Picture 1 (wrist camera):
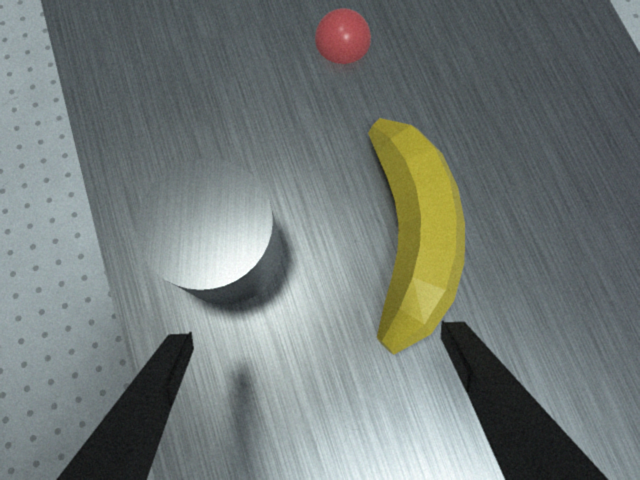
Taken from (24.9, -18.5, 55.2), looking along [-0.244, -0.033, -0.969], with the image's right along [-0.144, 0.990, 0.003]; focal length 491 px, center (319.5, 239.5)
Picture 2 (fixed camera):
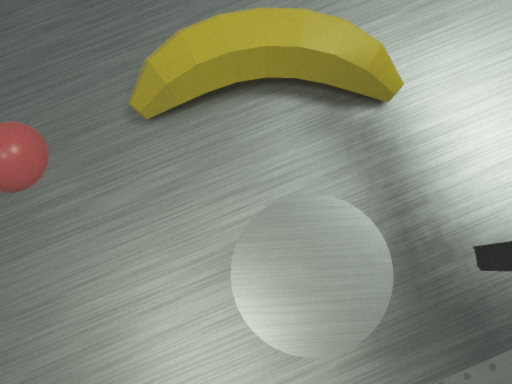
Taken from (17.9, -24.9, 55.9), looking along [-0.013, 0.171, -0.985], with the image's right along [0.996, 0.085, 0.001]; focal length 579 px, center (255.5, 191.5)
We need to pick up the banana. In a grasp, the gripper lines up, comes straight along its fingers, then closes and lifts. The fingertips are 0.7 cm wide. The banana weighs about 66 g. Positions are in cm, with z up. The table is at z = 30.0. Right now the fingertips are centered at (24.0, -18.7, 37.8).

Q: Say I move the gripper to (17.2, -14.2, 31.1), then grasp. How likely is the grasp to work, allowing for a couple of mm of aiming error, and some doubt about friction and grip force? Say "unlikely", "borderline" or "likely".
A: likely
